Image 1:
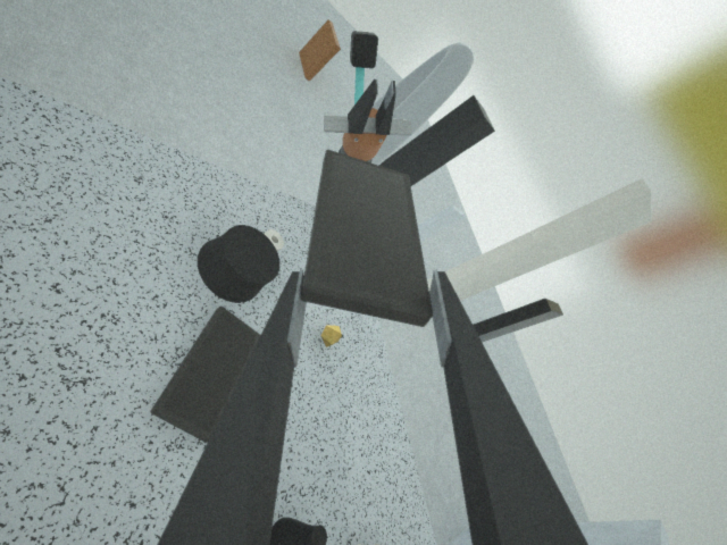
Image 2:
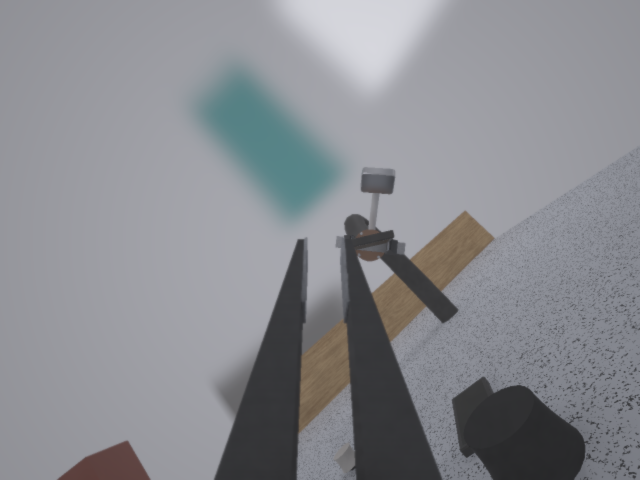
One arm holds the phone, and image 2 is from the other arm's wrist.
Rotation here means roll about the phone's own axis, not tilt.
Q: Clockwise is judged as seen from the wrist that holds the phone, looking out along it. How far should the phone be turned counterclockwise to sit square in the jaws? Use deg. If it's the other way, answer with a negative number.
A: 19.0
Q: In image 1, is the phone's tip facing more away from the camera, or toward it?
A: away
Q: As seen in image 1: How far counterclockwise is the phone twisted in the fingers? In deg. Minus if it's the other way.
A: -19.0
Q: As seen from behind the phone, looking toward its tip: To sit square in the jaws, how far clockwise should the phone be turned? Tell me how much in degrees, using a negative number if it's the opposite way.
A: -19.0
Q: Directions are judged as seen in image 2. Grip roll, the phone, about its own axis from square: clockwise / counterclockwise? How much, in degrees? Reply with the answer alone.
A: 19.0° counterclockwise
